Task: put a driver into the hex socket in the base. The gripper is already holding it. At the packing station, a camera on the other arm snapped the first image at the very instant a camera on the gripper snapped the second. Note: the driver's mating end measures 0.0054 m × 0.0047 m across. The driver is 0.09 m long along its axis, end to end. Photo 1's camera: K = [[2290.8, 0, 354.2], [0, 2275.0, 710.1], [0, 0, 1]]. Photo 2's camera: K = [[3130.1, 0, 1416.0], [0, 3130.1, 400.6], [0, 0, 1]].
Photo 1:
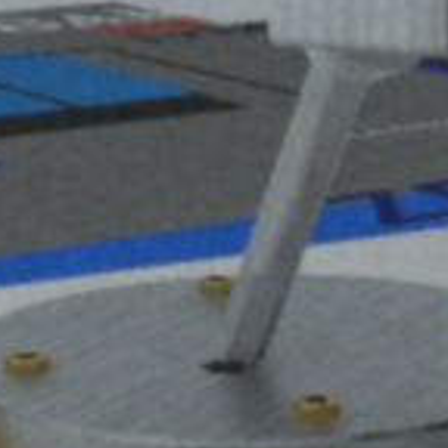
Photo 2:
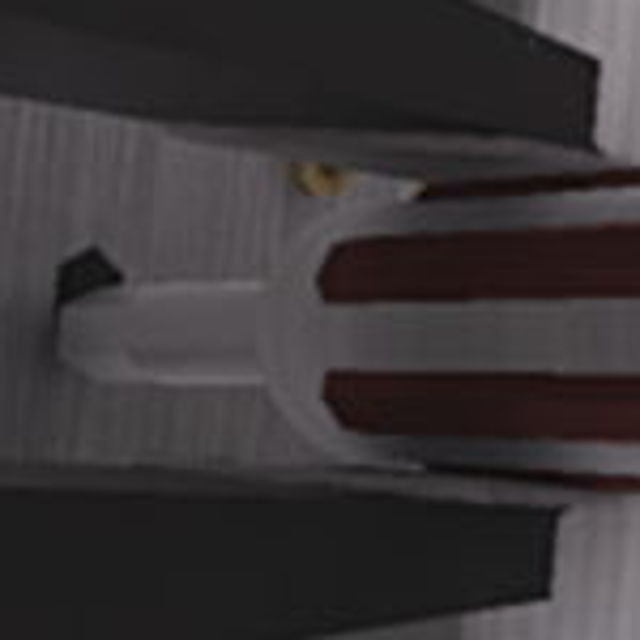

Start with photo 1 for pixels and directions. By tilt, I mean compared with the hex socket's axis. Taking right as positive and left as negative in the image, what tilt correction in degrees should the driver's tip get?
19°
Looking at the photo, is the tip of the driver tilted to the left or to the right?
To the left.
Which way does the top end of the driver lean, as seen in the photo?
Right
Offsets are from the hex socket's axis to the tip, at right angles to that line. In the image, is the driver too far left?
No
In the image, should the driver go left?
Yes
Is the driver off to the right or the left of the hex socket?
It's off to the right.
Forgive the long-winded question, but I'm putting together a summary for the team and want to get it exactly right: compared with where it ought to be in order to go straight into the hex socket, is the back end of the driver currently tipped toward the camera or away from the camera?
Toward
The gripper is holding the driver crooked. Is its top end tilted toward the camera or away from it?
toward
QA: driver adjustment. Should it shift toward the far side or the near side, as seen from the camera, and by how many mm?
Near side, 1.9 mm
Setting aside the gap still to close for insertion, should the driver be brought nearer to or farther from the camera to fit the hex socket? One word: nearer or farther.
nearer
